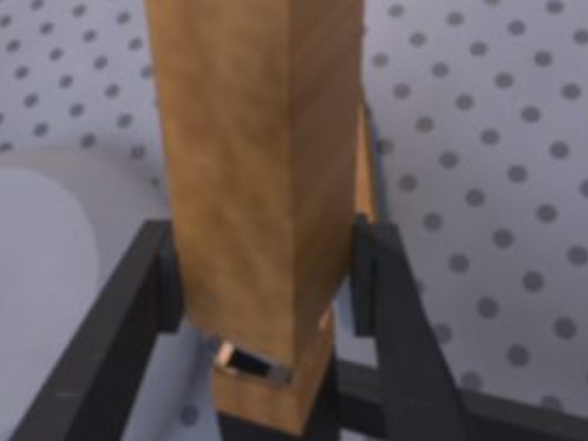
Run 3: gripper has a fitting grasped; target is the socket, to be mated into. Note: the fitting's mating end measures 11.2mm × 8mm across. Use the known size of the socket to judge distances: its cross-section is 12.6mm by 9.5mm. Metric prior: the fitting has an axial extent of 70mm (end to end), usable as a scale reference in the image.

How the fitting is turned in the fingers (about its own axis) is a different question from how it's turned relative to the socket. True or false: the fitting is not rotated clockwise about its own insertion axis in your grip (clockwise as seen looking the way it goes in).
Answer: False
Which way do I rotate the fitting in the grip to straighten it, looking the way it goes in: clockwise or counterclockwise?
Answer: counterclockwise
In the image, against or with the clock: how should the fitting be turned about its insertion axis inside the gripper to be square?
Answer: against the clock
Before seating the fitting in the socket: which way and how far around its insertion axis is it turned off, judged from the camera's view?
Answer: clockwise 7°
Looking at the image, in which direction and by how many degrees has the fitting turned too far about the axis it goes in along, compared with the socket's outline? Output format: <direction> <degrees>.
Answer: clockwise 7
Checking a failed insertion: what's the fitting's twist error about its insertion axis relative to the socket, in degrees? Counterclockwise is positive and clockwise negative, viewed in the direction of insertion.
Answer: -7°
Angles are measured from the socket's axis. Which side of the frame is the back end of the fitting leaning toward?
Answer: Right
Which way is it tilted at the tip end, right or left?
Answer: left
